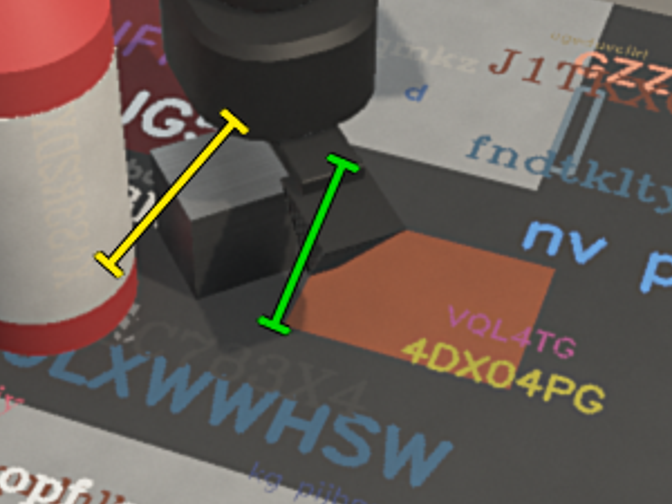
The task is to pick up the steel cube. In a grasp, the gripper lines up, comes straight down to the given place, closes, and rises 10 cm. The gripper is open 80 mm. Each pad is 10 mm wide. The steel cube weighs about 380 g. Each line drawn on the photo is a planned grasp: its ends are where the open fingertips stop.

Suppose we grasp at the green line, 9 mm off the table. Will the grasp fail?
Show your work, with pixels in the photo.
Open fingertips: (274, 325) and (342, 163)
Way in: clear.
The fingers overlap it by 27 mm from their tips.
They meet a corner or a slope.
That's too steep for friction to hold.
Answer: Yes.
